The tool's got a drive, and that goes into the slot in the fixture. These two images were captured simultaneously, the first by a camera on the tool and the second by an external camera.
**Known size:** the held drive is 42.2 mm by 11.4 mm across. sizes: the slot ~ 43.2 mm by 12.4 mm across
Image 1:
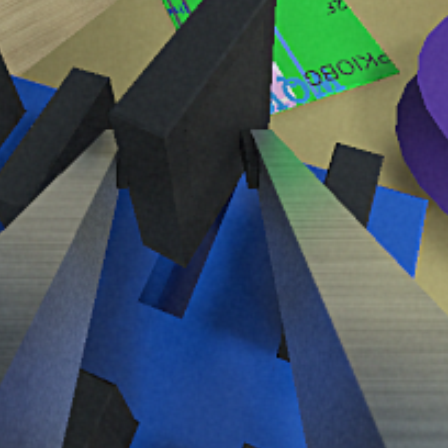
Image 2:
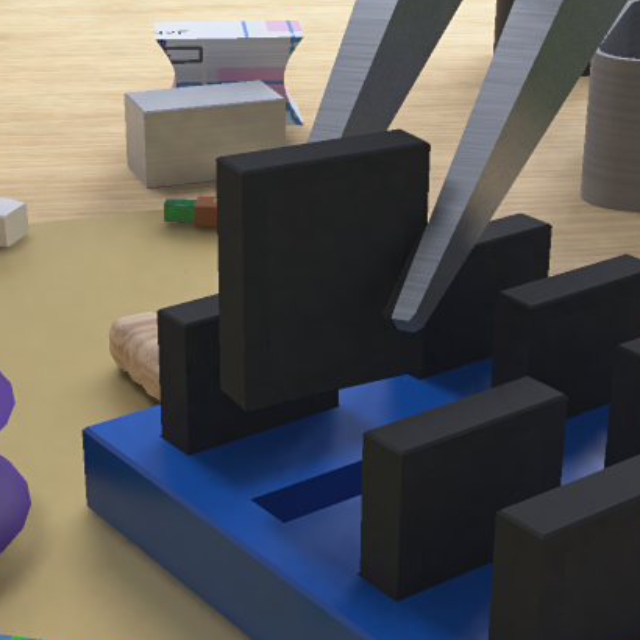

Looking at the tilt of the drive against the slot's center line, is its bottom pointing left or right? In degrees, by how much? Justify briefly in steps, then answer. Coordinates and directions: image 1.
Bottom at (210, 185)
50 mm back along its center line: (199, 45)
If it were straight, that would be at (199, 45)
The difference has a component of 0.0 px left
At about 5.39 px/mm, that's 0.0 / 5.39 = 0.0 mm
Its upper end leans asin(0.0 / 50) = 0° that way
Final answer: 0 degrees

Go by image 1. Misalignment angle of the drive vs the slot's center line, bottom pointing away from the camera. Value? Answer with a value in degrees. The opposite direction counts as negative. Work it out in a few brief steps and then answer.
If it were straight, the drive would be seen about 31° from end-on
It's seen about 31° from end-on
Its upper end leans 31 - 31 = 0°
Final answer: 0

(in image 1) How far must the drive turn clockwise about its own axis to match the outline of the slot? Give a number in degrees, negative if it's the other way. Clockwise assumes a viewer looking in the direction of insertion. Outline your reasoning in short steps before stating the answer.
Across its bottom, its midline runs from (192, 177) to (228, 194)
Matched to the slot, that would run from (190, 179) to (229, 192)
So it's rolled about 8° clockwise
Final answer: -8

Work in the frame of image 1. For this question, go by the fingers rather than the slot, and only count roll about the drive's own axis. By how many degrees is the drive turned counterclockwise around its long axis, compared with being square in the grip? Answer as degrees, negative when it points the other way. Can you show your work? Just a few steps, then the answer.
Across its bottom, its midline runs from (192, 177) to (228, 194)
Square in the fingers, that would run from (189, 186) to (231, 185)
So it's rolled about 31° clockwise
Final answer: -31
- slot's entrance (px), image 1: (192, 235)
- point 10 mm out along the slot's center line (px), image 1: (189, 217)
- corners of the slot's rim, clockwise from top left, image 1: (200, 165), (240, 177), (182, 319), (137, 301)
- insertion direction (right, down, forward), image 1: [0.06, 0.67, 0.74]
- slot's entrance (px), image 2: (348, 481)
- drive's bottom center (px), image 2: (322, 381)
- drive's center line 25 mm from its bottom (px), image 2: (323, 271)
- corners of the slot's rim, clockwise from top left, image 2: (249, 499), (406, 444), (442, 465), (284, 523)
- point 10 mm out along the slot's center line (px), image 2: (348, 440)
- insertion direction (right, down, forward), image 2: [0.00, 0.90, 0.43]
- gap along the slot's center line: 23.2 mm
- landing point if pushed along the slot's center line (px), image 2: (321, 477)
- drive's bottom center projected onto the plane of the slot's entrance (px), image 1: (213, 229)
